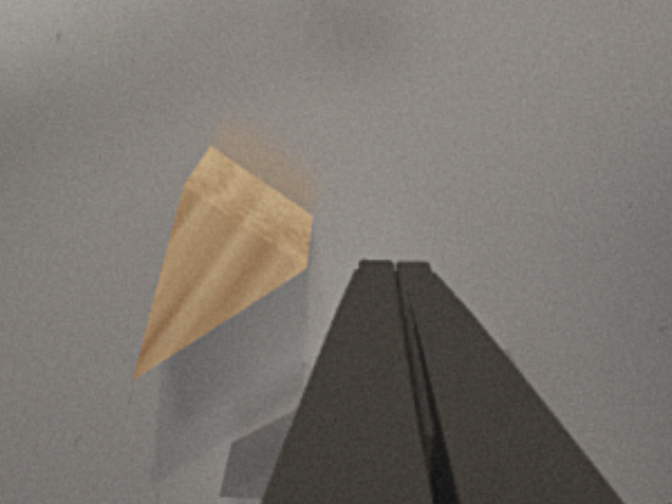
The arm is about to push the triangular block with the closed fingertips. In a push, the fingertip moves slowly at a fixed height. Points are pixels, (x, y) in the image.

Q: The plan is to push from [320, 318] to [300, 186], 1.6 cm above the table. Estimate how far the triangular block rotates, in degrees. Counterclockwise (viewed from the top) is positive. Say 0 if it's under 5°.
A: 39
